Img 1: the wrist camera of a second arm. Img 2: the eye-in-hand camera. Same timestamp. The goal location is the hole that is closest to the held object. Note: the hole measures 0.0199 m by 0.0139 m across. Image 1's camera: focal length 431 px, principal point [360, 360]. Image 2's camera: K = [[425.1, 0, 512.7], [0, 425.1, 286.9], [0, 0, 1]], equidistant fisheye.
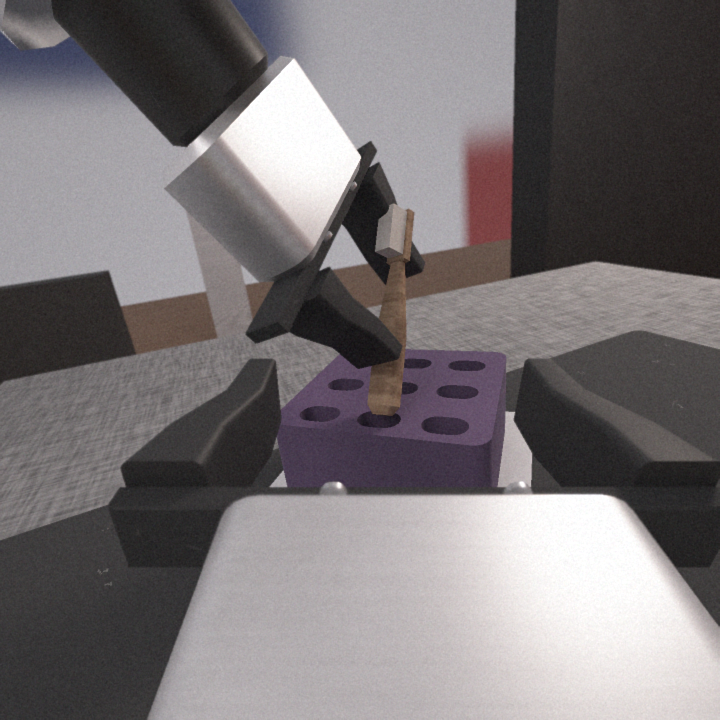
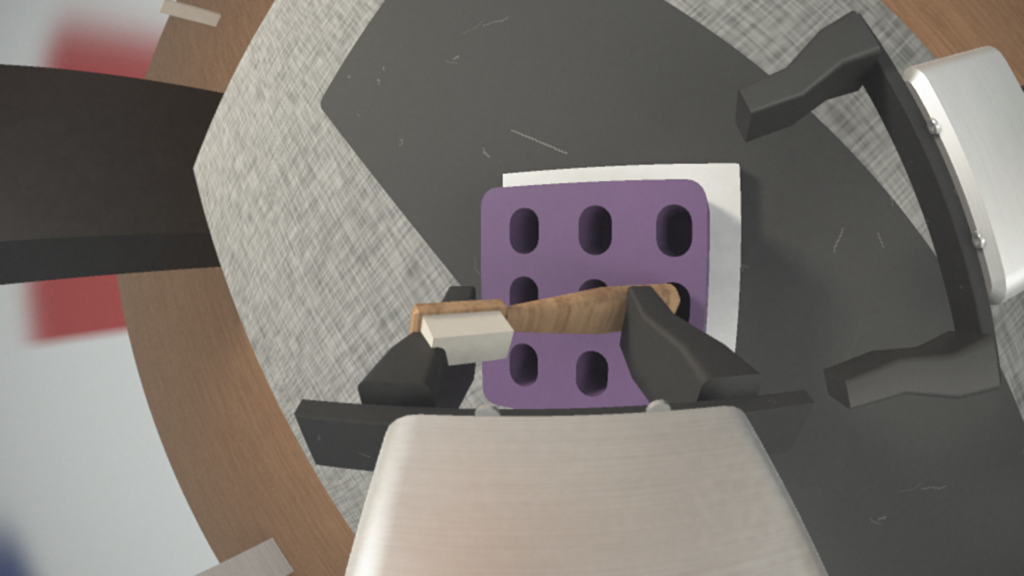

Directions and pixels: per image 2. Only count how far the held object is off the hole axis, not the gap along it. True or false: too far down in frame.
False

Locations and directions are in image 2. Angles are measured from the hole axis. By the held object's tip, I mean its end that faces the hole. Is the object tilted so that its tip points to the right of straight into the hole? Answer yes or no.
yes

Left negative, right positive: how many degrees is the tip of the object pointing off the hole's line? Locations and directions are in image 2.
34°

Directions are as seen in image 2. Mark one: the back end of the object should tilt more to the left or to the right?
right

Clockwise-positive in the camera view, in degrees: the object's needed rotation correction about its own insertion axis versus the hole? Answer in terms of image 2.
-27°

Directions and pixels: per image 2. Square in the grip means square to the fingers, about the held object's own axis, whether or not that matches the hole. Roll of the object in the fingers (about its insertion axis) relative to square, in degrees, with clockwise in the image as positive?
27°

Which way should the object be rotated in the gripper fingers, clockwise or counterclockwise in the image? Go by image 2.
Counterclockwise
